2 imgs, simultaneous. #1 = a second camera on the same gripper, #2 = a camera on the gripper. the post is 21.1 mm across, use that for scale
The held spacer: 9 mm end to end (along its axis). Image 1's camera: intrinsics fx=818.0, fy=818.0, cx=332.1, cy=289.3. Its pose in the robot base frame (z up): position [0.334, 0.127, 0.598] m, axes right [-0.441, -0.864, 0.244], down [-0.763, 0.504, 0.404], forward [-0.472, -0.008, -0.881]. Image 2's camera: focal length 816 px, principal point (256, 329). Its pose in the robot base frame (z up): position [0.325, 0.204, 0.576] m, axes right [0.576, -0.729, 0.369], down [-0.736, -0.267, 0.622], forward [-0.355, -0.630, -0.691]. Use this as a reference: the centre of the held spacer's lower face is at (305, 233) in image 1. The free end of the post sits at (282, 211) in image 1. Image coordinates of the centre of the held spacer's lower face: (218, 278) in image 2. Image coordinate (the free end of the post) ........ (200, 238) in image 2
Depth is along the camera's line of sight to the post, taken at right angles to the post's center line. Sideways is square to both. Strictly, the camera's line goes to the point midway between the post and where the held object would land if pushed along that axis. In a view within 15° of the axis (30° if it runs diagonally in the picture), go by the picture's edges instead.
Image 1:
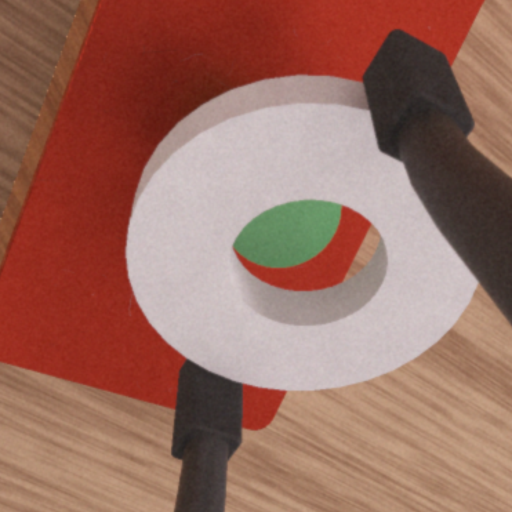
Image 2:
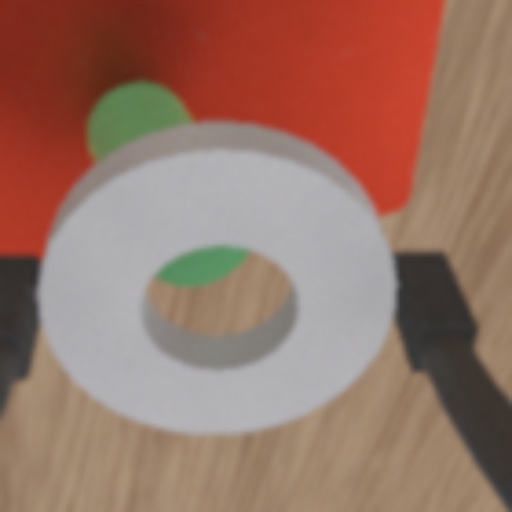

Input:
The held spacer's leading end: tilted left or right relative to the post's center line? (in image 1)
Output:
Right

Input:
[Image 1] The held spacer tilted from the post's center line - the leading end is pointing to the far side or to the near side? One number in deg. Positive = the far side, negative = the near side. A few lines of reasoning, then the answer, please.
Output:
Leading end at (305, 233)
10 mm back along its center line: (308, 270)
If it were straight, that would be at (319, 255)
The difference has a component of 8.5 px to the far side
At about 5.8 px/mm, that's 8.5 / 5.8 = 1.5 mm
Its tail end leans asin(1.5 / 10) = 9° that way, so its leading end points to the near side
Final answer: -9

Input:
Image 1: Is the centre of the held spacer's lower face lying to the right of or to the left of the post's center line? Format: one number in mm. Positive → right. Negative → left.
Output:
1.5

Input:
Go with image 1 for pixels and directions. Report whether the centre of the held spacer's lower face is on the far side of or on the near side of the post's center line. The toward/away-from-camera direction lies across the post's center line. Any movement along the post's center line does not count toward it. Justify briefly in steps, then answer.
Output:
Image 1: leading end at (305, 233), post at (282, 211)
Image 2: leading end at (218, 278), post at (200, 238)
Let g be the gap along the axis, d the offset away from image 1's camera, and s the offset to the right in image 1
s ≈ 1.5 mm
In image 1 it looks 5.0 mm out along the axis: 0.37 g + 0.93 d - 0.01 s = 5.0
In image 2 it looks 7.1 mm out along the axis: 0.63 g + 0.4 d + 0.67 s = 7.1
Solving: g = 8.4 mm, d = 2.1 mm
Final answer: Far side
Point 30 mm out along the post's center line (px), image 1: (323, 279)
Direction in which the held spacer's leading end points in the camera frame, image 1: [-0.07, -0.63, 0.77]
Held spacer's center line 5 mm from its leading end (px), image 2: (219, 296)
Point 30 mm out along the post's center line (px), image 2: (267, 349)
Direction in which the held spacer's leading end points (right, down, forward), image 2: [-0.07, -0.63, 0.77]
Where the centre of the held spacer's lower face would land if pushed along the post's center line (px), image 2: (201, 249)
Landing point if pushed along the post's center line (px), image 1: (295, 216)
